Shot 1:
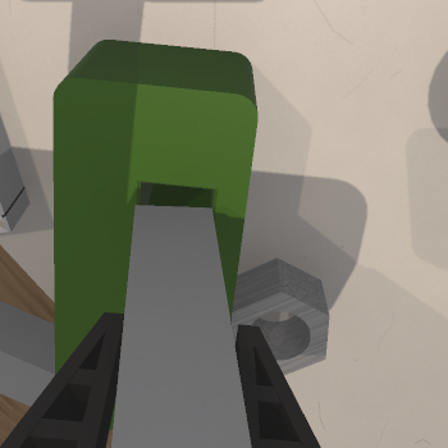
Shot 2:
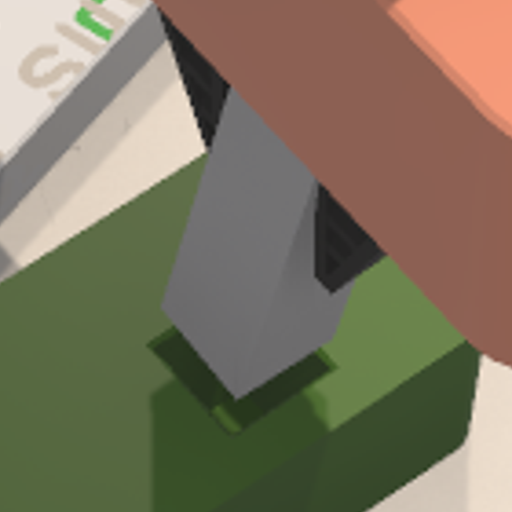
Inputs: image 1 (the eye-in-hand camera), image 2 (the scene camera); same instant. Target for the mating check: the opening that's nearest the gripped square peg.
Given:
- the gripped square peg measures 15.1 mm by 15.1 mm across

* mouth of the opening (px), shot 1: (174, 219)
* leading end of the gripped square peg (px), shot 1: (171, 239)
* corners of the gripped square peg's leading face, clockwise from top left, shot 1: (135, 205), (211, 207), (205, 272), (131, 270)
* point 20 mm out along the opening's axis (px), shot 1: (163, 285)
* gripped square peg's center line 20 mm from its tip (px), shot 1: (172, 311)
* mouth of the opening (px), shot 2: (242, 356)
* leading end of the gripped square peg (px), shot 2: (246, 323)
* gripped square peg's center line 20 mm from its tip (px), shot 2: (274, 243)
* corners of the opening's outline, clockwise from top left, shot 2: (152, 345), (252, 280), (331, 366), (232, 432)
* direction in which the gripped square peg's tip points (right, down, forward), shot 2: [-0.19, 0.45, 0.87]
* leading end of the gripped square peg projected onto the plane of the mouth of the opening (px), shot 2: (243, 355)
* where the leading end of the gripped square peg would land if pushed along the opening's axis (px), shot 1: (174, 218)

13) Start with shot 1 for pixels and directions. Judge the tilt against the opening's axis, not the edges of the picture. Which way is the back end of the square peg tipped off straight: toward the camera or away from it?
The back end is tipped toward the camera.

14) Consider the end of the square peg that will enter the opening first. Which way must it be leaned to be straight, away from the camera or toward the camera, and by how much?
Toward the camera, 4°

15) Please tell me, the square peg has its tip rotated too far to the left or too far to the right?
Too far to the left.

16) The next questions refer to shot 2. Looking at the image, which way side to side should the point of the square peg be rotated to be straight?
Right
